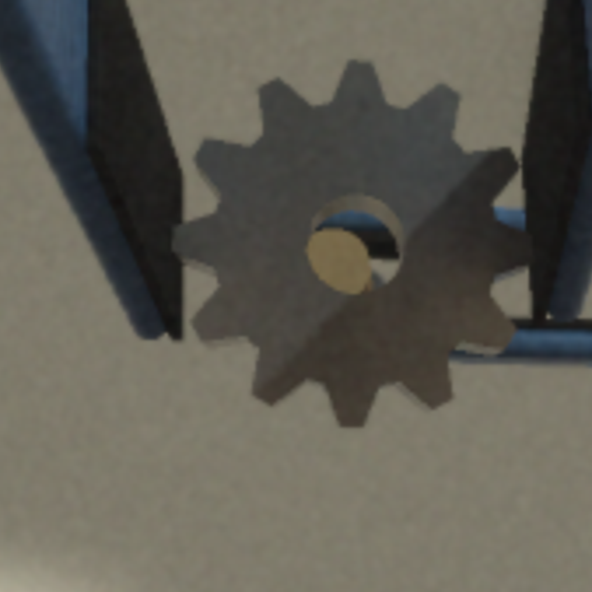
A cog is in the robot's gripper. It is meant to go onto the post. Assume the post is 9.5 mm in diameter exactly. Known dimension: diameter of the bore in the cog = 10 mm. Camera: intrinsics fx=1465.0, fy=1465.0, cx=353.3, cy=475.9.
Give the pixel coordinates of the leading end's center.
(352, 257)
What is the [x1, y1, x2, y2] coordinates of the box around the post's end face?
[294, 228, 370, 304]
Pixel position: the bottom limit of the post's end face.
(332, 304)
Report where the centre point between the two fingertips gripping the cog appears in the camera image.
(354, 249)
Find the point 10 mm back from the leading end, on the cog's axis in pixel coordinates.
(355, 244)
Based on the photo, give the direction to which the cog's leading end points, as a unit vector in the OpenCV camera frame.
[-0.03, -0.02, 1.00]
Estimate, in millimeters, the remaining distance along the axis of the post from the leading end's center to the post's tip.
Can't tell exactly from nearly end-on: about 23 to 42 mm. A look from the side would help.
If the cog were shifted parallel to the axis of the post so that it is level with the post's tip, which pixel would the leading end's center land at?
(358, 284)
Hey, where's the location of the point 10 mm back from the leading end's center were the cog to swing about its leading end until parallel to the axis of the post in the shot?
(350, 244)
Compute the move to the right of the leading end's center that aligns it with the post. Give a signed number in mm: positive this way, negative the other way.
-3
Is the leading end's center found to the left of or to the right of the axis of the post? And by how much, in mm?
Right, 3 mm
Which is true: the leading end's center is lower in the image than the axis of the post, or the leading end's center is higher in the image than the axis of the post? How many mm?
Lower, 2 mm
